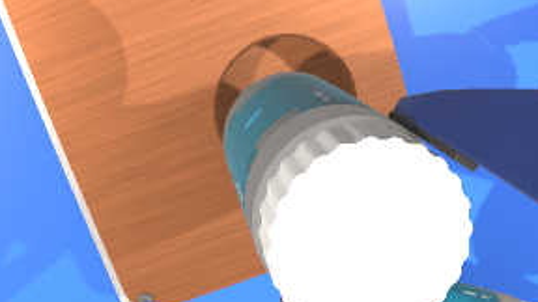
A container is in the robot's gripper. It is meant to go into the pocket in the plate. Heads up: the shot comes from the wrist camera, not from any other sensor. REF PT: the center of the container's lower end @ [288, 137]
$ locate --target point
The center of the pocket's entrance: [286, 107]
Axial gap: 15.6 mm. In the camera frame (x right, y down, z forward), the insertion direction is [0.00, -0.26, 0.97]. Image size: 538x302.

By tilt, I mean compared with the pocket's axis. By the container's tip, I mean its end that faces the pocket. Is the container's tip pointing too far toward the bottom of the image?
Yes

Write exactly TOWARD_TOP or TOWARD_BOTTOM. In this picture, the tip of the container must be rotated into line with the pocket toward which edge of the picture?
TOWARD_TOP

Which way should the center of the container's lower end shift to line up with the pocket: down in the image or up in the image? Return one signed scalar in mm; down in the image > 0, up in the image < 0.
-5

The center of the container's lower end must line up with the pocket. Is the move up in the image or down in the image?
up

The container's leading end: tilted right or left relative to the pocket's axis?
right

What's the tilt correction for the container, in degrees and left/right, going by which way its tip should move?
3° left

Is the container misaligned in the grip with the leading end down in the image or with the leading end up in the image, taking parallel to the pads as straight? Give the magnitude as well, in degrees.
down, 1°
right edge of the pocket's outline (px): [353, 108]
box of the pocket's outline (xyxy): [217, 37, 353, 174]
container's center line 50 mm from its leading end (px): [328, 185]
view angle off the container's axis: 15°
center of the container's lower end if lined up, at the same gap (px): [298, 118]
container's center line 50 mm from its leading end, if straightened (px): [339, 195]
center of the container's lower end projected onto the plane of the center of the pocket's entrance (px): [277, 124]
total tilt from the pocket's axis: 4°
